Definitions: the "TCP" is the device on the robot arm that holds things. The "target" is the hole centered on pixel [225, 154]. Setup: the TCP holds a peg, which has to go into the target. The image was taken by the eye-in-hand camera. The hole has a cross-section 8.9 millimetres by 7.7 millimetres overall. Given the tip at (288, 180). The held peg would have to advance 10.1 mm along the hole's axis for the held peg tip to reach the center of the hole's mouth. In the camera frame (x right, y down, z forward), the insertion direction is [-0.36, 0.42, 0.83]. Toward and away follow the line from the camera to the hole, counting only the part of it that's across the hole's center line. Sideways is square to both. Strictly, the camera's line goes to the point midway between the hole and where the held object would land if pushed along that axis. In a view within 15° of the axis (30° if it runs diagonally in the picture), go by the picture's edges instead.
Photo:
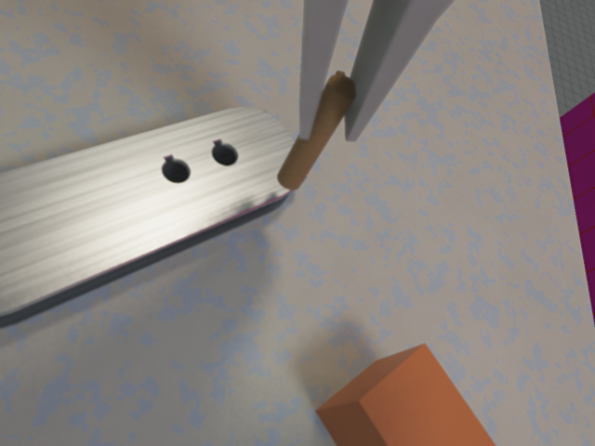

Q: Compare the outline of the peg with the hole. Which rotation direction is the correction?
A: Counterclockwise
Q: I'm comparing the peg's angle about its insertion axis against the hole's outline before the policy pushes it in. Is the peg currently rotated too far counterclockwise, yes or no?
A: No.
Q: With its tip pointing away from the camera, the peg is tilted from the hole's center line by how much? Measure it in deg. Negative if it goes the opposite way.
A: -5.0
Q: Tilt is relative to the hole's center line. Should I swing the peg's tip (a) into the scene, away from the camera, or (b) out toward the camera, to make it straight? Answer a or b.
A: a
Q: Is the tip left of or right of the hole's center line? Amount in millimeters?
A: right, 20.3 mm
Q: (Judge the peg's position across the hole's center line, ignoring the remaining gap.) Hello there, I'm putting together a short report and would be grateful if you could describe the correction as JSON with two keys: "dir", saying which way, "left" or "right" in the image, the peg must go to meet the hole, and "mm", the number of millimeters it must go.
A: {"dir": "left", "mm": 20.3}
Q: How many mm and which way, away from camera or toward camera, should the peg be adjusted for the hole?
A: 3.5 mm away from the camera.
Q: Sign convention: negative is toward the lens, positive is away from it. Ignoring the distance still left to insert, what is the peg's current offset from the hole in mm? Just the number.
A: -3.5
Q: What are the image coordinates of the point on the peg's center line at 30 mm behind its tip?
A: (329, 109)
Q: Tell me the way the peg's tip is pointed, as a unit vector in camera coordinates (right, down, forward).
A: [-0.34, 0.52, 0.79]
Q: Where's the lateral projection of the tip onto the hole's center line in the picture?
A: (233, 135)
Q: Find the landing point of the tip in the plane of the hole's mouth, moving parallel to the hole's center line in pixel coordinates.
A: (277, 196)
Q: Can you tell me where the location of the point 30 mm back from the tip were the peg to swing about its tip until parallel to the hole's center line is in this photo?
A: (332, 120)
